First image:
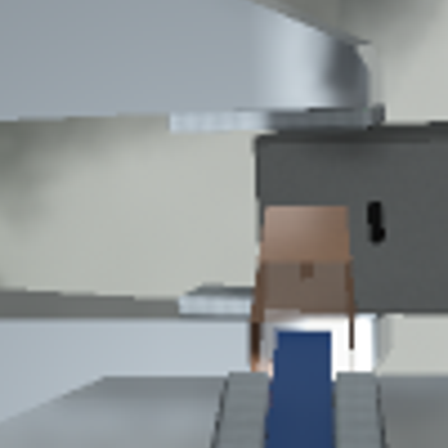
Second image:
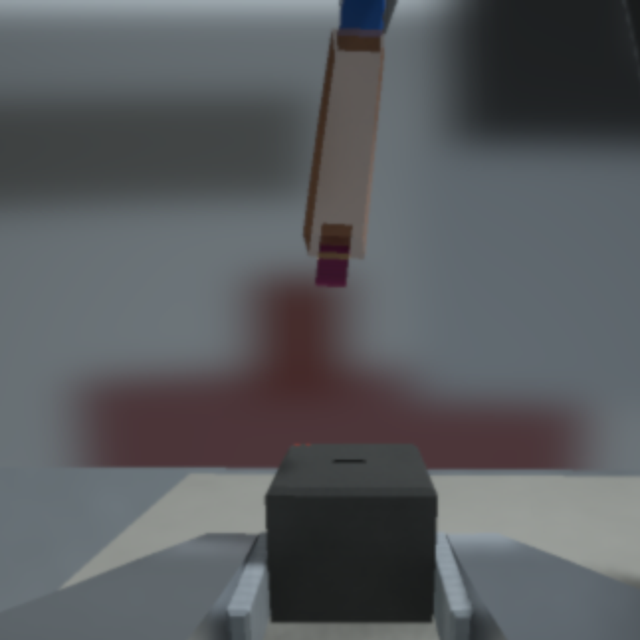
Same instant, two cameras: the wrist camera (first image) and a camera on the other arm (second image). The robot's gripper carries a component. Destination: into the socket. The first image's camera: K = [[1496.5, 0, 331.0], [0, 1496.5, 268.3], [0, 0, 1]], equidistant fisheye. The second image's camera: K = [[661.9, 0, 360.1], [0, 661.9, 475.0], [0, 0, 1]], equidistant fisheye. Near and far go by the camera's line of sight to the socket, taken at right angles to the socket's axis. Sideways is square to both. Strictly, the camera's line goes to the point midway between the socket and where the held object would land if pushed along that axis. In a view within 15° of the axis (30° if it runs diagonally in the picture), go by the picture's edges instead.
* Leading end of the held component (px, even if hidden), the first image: (306, 233)
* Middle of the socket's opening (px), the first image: (376, 222)
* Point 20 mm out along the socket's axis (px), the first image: (314, 255)
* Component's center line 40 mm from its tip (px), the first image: (303, 382)
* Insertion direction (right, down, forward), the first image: [0.30, -0.18, 0.94]
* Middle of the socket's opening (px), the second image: (349, 461)
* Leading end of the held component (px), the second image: (330, 285)
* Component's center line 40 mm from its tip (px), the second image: (359, 38)
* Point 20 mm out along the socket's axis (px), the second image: (348, 301)
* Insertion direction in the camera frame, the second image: [0.00, 0.97, 0.24]
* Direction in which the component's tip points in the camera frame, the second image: [-0.09, 0.99, -0.07]
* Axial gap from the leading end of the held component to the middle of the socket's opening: 0.0220 m
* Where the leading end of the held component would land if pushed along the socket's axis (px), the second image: (331, 461)
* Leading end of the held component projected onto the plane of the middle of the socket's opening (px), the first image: (375, 200)

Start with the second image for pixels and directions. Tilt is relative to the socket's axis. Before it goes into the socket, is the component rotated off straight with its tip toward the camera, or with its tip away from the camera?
It's rotated with its tip toward the camera.

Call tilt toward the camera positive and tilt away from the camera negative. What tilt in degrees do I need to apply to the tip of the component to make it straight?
-18°

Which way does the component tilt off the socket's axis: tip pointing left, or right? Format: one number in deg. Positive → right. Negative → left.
-5

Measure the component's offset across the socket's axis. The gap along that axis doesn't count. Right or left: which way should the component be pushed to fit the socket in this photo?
It should be pushed to the right.

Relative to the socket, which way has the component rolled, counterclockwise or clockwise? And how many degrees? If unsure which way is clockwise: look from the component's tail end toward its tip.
Unclear from this view: somewhere between 23° clockwise and 7° counterclockwise. A closer look or another angle would help.
